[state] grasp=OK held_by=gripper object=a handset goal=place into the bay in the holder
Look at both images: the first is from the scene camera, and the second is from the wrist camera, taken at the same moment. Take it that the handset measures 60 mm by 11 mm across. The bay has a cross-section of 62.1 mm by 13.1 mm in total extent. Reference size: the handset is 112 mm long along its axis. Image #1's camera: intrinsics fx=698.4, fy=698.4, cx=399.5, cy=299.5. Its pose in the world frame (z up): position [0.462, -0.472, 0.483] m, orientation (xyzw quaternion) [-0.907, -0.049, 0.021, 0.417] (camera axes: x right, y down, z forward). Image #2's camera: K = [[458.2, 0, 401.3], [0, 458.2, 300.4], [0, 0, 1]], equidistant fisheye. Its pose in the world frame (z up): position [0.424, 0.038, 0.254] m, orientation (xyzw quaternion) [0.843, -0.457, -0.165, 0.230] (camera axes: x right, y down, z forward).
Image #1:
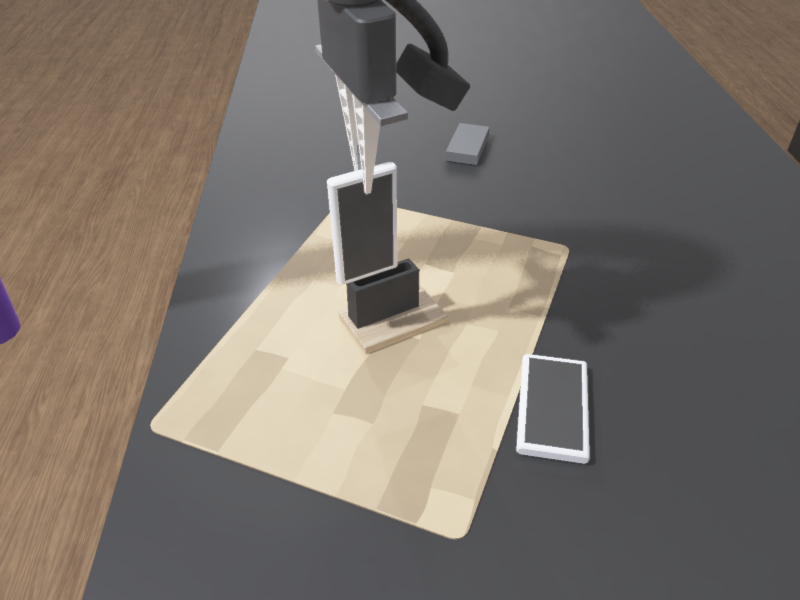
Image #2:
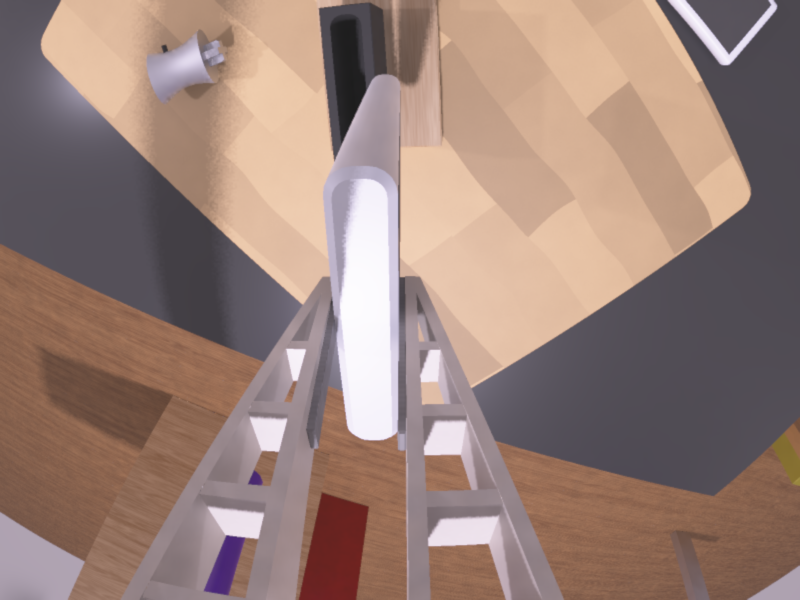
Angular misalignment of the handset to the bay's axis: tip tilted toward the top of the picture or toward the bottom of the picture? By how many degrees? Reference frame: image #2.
2° up

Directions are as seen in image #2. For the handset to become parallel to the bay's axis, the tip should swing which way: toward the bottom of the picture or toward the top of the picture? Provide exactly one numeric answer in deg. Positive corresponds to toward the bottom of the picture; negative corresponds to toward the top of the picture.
2

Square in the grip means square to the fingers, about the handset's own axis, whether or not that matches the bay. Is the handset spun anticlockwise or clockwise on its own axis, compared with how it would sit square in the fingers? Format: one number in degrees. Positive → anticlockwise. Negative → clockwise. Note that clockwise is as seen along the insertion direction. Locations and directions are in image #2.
0

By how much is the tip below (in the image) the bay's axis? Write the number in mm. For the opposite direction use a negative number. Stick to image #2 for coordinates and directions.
23.6

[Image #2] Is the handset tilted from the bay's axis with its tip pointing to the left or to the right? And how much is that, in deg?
4° left

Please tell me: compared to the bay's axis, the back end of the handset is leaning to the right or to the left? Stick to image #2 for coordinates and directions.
Right

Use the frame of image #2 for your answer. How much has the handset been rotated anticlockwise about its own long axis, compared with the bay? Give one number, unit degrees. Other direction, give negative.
-3

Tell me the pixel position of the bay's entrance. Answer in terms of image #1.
(383, 274)

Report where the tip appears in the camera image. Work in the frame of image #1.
(367, 273)

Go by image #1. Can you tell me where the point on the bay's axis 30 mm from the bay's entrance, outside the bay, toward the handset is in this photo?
(382, 249)

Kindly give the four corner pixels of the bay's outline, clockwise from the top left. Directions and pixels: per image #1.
(351, 280), (407, 261), (413, 268), (357, 287)

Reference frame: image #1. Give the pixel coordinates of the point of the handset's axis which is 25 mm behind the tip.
(366, 253)

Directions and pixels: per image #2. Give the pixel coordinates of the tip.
(386, 150)

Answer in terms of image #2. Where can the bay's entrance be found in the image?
(350, 85)

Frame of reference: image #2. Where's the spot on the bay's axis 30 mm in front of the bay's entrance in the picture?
(336, 94)

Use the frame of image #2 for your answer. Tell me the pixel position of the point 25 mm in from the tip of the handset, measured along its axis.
(383, 170)

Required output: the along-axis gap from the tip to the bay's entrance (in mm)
21.1

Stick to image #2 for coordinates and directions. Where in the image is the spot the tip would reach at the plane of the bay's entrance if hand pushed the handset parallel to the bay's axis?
(391, 138)

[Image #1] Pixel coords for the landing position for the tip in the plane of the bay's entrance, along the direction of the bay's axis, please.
(368, 290)

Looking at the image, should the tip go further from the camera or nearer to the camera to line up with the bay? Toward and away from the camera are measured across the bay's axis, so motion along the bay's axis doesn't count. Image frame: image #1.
Further
